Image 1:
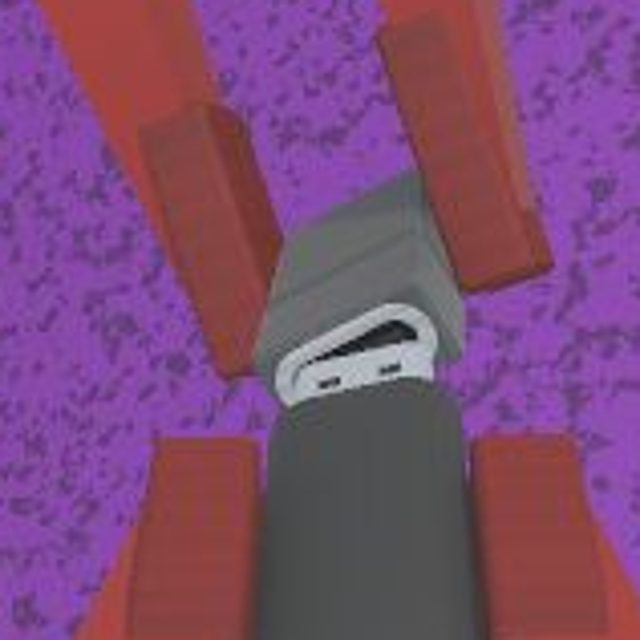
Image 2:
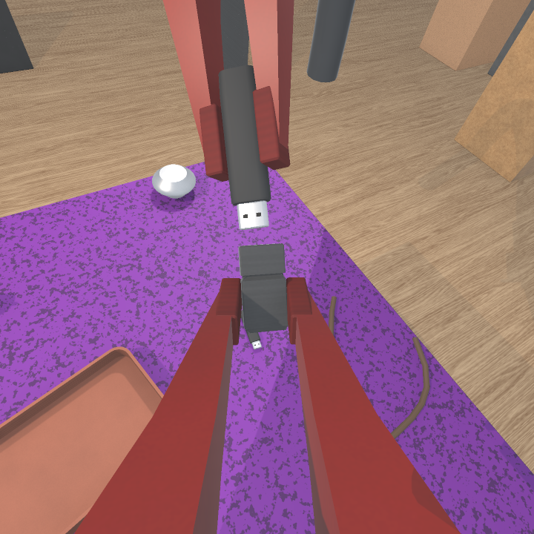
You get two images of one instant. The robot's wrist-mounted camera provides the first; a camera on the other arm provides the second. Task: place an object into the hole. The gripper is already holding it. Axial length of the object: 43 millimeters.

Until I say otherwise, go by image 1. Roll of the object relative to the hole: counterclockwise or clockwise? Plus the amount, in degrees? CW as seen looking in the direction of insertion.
clockwise, 16 deg

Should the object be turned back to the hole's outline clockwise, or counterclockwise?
counterclockwise

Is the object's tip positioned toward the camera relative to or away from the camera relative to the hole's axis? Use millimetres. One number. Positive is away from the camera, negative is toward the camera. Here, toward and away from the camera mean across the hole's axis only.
-2

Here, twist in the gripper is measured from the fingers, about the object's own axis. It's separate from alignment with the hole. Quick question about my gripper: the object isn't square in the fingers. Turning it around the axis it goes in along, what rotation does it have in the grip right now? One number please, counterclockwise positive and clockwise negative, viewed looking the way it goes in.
14°

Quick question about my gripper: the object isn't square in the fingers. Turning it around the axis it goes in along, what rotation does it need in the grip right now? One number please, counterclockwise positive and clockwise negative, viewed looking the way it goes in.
-14°

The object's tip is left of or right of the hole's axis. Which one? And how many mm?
right, 1 mm

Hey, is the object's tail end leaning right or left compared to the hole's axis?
right

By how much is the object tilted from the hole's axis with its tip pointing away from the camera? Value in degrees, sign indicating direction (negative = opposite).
-2

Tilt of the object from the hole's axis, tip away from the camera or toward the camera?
toward

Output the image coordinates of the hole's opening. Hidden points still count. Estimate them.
[355, 361]

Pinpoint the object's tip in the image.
[364, 368]

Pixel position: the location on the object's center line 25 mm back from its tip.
[366, 605]

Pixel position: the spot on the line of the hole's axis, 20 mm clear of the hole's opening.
[330, 518]

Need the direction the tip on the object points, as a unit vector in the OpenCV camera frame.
[0.00, -0.46, 0.89]

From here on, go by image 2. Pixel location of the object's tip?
[254, 228]

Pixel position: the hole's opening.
[260, 244]

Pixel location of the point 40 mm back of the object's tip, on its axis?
[238, 83]

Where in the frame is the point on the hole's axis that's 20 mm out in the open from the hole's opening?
[255, 171]

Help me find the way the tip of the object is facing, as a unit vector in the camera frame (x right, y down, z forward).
[0.11, 0.99, -0.01]

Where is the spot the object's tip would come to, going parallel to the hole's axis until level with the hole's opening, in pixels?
[255, 245]

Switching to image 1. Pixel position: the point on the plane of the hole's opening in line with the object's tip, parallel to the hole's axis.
[368, 337]

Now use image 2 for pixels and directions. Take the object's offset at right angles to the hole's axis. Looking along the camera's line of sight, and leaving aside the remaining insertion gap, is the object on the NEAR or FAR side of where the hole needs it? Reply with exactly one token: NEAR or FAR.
NEAR
